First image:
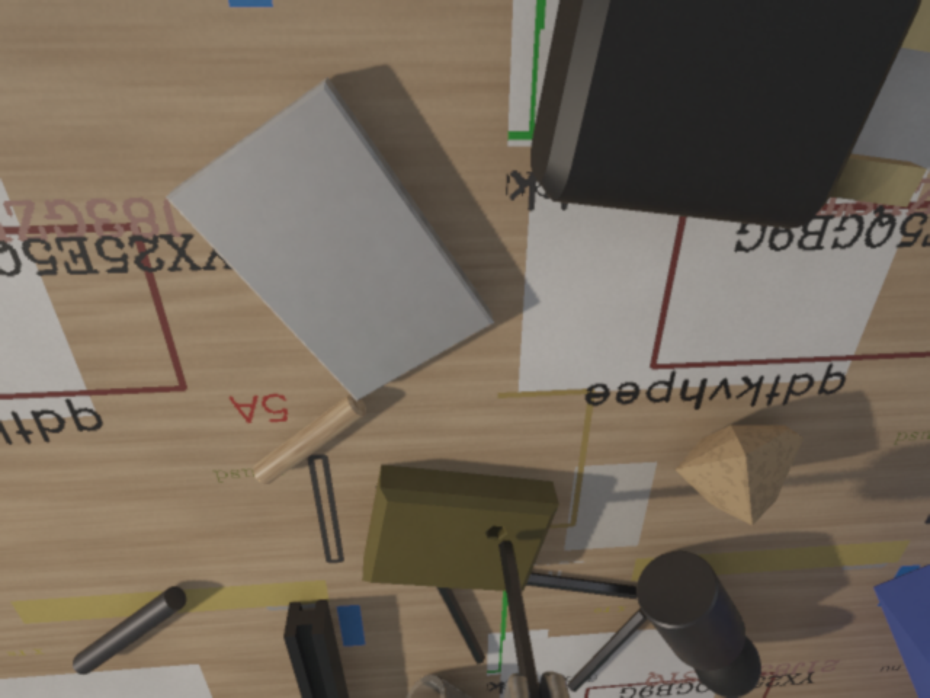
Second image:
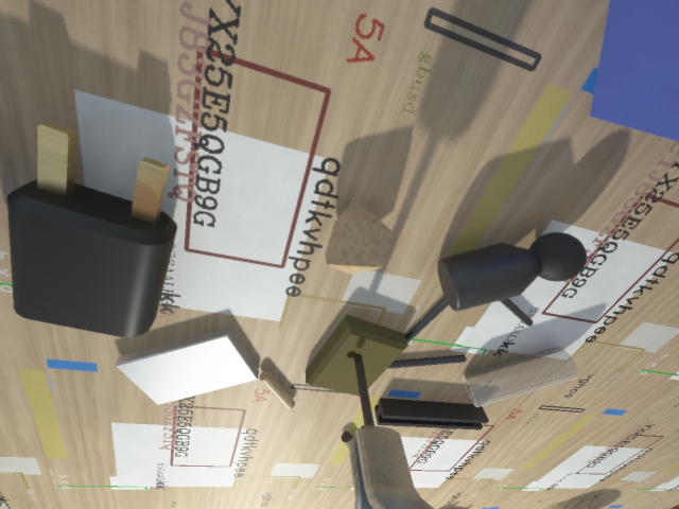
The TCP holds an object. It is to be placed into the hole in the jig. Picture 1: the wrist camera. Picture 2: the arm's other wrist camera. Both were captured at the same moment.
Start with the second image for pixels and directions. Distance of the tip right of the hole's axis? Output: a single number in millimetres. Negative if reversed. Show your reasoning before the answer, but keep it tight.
Tip at (357, 355), hole at (352, 354)
Gap along the axis ≈ 2.0 mm
Pushed straight in, it lands at (356, 352)
Its miss has a component of 5.3 px right
Scale that way ≈ 2.32 px/mm
Offset = 5.3 / 2.32 = 2.3 mm
=> 2.3
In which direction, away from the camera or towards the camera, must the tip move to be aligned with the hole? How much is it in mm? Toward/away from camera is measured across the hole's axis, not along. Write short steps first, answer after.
The second image: tip at (357, 355), hole at (352, 354)
The first image: tip at (505, 544), hole at (496, 533)
Let g be the gap along the axis, d the offset away from the second image's camera, and s the offset to the right in the second image
s ≈ 2.3 mm
In the second image it looks 0.9 mm out along the axis: 0.79 g + 0.62 d - 0.01 s = 0.9
In the first image it looks 1.8 mm across the axis (right is positive): -0.95 d + 0.31 s = 1.8
Solving: g = 2.1 mm, d = -1.1 mm
=> Away, 1.1 mm
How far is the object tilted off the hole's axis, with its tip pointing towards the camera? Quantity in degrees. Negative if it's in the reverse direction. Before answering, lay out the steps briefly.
Tip at (357, 355)
20 mm back along its center line: (365, 399)
If it were straight, that would be at (366, 399)
The difference has a component of 0.2 px towards the camera
At about 1.51 px/mm, that's 0.2 / 1.51 = 0.1 mm
Its rear end leans asin(0.1 / 20) = 0° that way
=> 0
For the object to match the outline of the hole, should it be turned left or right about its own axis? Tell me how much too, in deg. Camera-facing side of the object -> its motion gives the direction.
Unclear from this view: probably between 12° left and 19° right. I'd look again from closer, or from another side.
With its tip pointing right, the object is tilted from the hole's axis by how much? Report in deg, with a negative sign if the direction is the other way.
1
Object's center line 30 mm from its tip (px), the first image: (528, 674)
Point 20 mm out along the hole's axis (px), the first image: (508, 612)
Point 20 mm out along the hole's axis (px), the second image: (359, 397)
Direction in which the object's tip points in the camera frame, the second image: [-0.09, -0.56, 0.83]
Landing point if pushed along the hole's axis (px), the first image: (504, 537)
